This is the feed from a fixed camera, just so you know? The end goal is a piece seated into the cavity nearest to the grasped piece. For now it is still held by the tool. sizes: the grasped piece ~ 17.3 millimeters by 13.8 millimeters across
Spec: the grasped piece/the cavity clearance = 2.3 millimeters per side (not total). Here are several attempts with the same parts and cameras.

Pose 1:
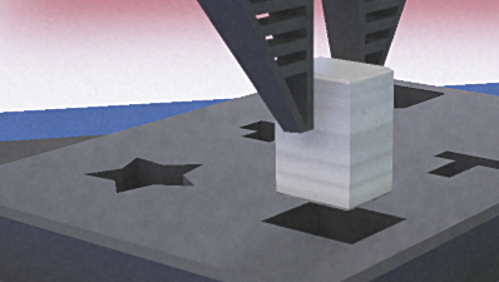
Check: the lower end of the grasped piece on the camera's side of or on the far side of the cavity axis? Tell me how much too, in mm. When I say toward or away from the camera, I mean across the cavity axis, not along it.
0.0 mm
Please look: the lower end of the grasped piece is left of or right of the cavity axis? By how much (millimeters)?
0.0 mm
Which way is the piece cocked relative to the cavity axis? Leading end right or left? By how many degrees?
0 degrees
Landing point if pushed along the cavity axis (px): [334, 220]
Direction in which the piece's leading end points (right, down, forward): [0.00, 0.93, 0.37]

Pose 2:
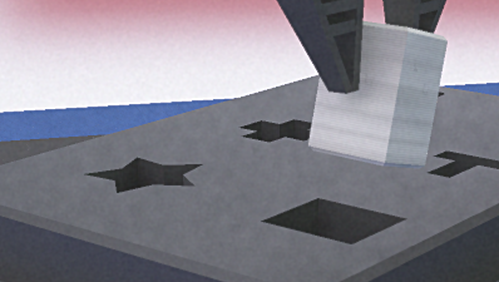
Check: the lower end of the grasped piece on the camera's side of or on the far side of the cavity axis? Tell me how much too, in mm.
Camera's side, 4.3 mm
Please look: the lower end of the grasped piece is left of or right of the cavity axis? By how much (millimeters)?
Right, 6.0 mm
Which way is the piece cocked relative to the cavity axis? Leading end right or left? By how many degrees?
Left, 10 degrees
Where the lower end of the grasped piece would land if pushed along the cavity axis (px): [365, 227]
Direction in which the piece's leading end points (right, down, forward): [-0.17, 0.97, 0.16]

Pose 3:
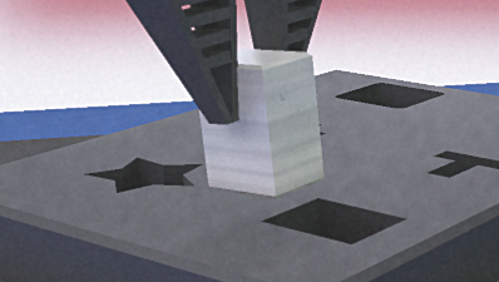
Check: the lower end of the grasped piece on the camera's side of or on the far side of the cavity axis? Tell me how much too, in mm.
Far side, 0.4 mm
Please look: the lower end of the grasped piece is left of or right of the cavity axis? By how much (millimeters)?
Left, 12.9 mm
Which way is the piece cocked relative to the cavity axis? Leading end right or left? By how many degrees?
Right, 5 degrees
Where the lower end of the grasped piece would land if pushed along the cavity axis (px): [267, 219]
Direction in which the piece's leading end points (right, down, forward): [0.09, 0.94, 0.34]

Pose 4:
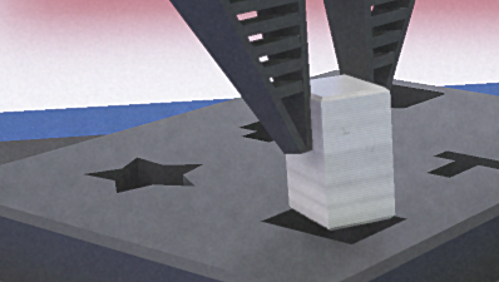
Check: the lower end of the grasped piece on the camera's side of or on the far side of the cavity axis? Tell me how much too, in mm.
Camera's side, 3.8 mm
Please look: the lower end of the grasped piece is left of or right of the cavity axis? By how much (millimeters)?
Right, 1.4 mm
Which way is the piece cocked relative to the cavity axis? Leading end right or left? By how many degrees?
Right, 3 degrees
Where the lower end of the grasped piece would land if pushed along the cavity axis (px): [341, 226]
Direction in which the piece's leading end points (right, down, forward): [0.05, 0.94, 0.34]

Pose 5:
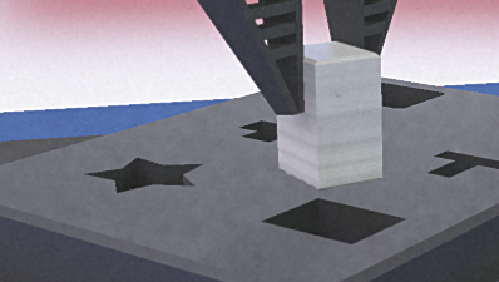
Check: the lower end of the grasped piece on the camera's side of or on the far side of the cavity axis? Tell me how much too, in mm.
Far side, 6.6 mm
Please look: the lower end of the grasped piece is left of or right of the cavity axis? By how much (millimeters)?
Left, 0.8 mm
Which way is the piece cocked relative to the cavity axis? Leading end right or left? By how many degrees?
Right, 2 degrees
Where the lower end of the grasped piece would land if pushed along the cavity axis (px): [330, 209]
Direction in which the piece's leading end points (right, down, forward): [0.03, 0.94, 0.35]

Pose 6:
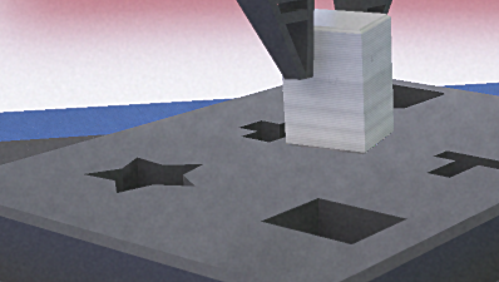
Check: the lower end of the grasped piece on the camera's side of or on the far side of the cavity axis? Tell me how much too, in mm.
Far side, 15.1 mm
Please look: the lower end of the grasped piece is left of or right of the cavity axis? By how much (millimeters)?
Right, 1.2 mm
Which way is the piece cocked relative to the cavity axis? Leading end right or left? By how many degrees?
Right, 2 degrees
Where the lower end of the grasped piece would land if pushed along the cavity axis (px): [340, 196]
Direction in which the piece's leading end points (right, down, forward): [0.04, 0.91, 0.42]

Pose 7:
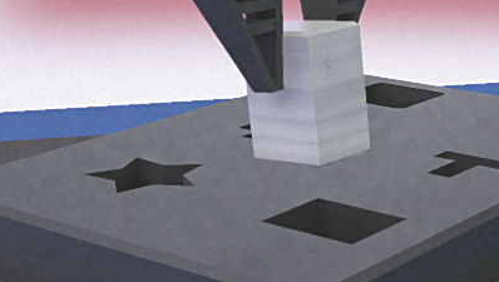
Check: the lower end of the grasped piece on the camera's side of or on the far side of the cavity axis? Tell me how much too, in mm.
Far side, 0.1 mm
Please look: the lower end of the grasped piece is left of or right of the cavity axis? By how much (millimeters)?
Left, 4.1 mm
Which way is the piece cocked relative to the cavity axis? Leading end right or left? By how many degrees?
Right, 5 degrees
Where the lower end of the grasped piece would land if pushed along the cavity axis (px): [312, 219]
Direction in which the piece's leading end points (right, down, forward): [0.09, 0.95, 0.31]

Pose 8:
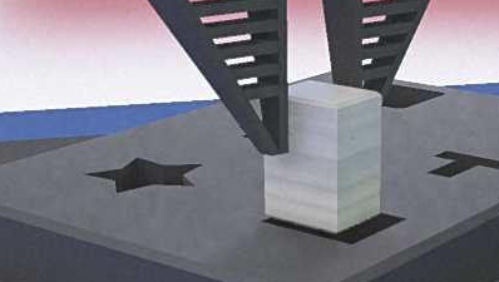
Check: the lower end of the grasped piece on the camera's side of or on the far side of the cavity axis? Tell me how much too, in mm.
Far side, 0.3 mm
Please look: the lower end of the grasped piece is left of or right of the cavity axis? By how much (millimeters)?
Left, 2.2 mm
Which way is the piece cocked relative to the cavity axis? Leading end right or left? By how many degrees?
0 degrees
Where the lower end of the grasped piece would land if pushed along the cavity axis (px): [322, 219]
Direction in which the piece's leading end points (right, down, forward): [0.00, 0.93, 0.37]
